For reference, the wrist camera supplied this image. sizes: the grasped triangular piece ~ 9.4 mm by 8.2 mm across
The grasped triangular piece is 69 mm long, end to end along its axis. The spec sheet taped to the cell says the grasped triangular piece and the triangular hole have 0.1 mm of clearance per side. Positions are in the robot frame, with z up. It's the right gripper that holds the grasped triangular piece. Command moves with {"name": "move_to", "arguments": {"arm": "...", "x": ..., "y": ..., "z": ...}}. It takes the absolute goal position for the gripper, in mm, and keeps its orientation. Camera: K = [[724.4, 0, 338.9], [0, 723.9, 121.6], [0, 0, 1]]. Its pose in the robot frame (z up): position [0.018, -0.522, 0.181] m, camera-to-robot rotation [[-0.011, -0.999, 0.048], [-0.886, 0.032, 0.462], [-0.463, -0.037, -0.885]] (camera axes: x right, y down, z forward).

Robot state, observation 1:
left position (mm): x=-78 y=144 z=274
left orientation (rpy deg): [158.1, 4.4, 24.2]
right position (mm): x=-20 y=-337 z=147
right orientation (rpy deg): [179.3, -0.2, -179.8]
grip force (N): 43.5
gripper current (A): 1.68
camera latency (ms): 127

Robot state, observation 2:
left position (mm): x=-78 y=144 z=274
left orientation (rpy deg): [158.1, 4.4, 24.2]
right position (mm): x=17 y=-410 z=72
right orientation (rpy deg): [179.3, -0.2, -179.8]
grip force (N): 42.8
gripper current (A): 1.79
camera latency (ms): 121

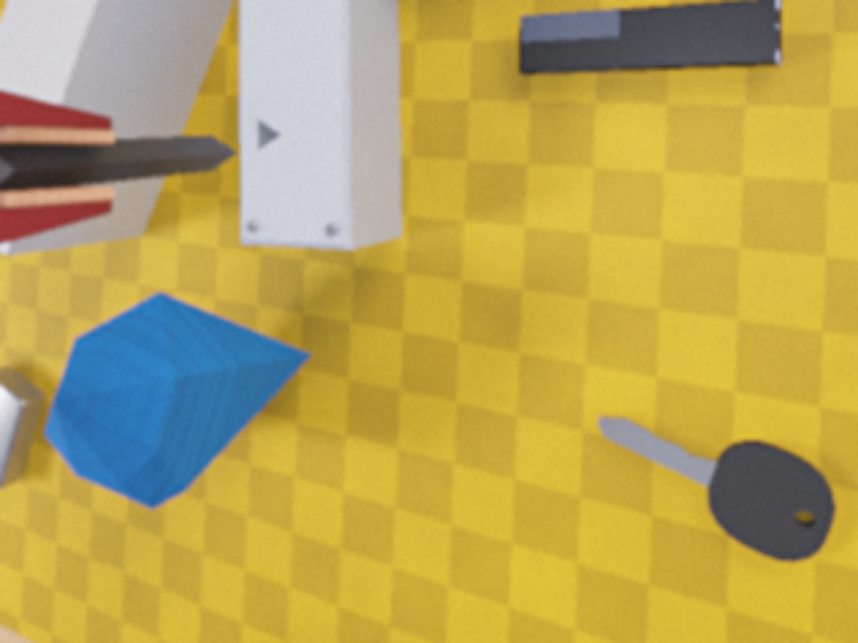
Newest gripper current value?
1.79 A

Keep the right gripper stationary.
{"name": "move_to", "arguments": {"arm": "right", "x": 17, "y": -410, "z": 72}}

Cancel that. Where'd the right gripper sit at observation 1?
x=-20 y=-337 z=147

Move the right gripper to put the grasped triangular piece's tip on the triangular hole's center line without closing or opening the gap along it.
{"name": "move_to", "arguments": {"arm": "right", "x": 23, "y": -401, "z": 72}}
